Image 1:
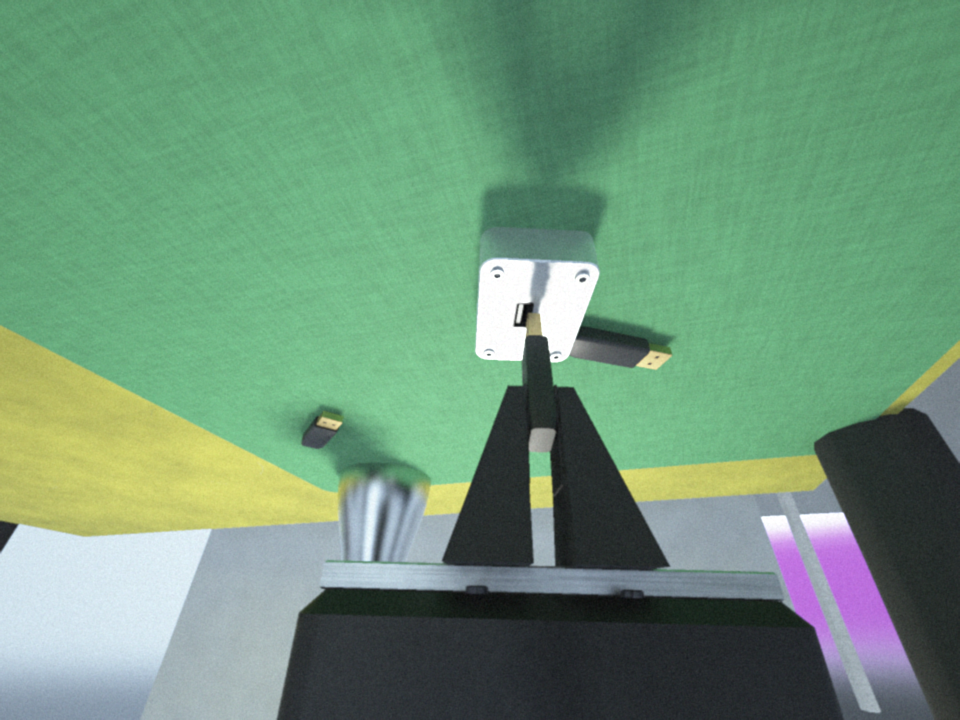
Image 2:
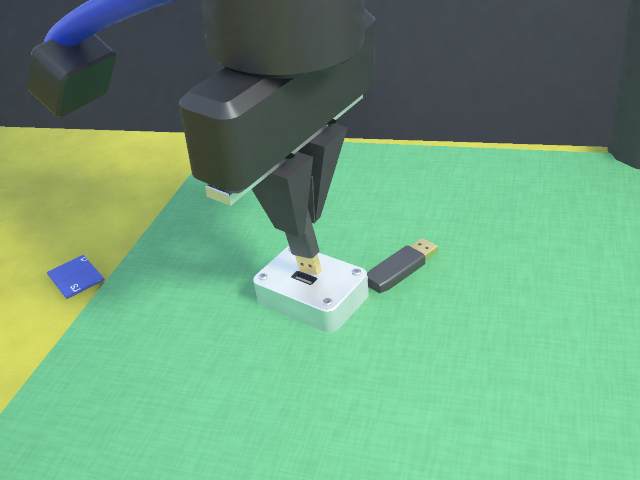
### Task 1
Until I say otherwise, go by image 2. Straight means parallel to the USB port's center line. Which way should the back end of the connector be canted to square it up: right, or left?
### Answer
It should be canted right.
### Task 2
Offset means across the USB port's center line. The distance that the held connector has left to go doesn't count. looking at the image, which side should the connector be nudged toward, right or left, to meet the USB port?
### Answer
left
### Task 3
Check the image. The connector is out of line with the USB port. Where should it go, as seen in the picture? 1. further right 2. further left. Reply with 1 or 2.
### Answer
2
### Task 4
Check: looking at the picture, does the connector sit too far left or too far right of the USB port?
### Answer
Too far right
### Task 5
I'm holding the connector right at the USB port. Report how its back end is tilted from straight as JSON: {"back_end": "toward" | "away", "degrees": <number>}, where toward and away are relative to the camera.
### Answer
{"back_end": "away", "degrees": 4}
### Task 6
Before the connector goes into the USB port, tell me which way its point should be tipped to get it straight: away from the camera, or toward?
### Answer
Away
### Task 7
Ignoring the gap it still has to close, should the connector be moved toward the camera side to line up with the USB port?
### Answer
Yes
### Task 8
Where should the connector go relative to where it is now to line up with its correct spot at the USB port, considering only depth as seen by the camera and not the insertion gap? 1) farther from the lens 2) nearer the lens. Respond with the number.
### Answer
2
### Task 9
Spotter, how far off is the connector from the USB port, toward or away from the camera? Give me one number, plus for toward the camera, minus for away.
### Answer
-1.5 mm
